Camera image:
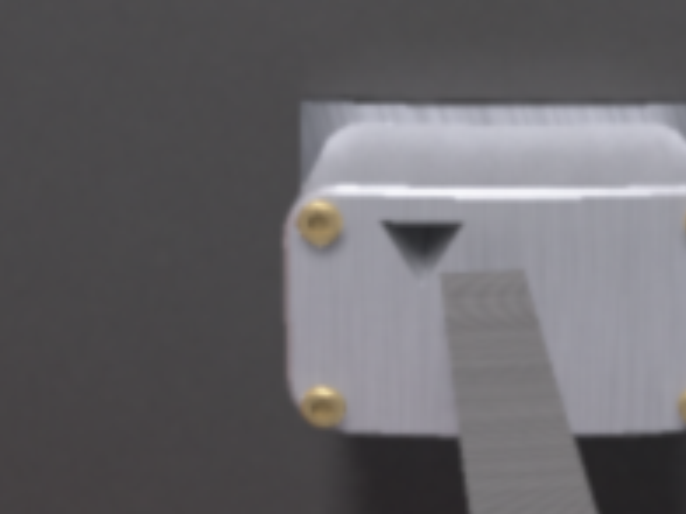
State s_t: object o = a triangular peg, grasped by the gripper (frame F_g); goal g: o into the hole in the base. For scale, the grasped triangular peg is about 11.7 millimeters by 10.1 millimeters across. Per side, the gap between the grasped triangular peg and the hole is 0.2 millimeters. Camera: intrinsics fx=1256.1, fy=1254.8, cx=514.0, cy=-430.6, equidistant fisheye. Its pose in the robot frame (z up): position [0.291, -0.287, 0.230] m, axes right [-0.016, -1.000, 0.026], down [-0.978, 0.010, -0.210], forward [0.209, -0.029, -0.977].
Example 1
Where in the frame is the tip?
x=482, y=292
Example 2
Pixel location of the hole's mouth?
x=421, y=244
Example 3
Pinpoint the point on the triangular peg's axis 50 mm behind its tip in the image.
x=521, y=483
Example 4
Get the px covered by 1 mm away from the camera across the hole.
6.3
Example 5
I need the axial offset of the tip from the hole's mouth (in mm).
8.7 mm
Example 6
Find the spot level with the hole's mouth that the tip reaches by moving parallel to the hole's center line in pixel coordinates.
x=481, y=272
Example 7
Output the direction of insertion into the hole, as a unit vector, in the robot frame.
[0.00, 0.00, -1.00]
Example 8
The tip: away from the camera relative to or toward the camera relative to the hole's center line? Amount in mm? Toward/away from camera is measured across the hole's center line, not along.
away, 3.8 mm
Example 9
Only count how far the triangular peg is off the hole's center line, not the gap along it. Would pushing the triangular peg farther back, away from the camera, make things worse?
Yes
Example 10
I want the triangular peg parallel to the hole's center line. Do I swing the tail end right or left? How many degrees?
left, 5°
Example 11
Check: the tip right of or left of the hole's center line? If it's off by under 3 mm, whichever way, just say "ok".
right
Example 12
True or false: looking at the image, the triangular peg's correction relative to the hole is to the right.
False
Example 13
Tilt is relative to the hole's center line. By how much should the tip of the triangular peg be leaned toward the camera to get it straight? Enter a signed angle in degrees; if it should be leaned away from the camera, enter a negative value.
-4°
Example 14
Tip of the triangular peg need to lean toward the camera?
No
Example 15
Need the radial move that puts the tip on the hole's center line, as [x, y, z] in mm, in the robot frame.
[4.5, 8.6, 0.0]
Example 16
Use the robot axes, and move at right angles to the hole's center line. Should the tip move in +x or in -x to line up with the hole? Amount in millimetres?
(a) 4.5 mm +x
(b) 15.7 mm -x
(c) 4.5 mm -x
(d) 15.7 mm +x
a
